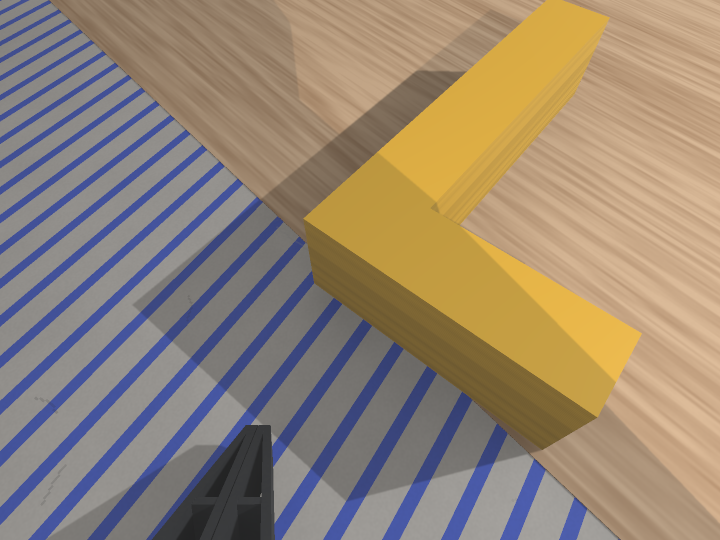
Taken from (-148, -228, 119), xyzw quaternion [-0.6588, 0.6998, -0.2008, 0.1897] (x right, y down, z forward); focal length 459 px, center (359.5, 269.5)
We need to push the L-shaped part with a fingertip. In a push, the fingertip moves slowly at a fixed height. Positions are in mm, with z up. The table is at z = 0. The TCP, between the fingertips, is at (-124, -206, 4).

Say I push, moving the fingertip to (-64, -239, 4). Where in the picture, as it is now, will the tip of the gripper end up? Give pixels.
(379, 234)

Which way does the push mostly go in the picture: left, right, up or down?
up

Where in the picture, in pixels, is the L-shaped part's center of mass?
(475, 185)

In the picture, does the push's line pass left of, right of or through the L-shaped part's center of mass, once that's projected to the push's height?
Left of it

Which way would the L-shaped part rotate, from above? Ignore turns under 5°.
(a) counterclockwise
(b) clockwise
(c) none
b
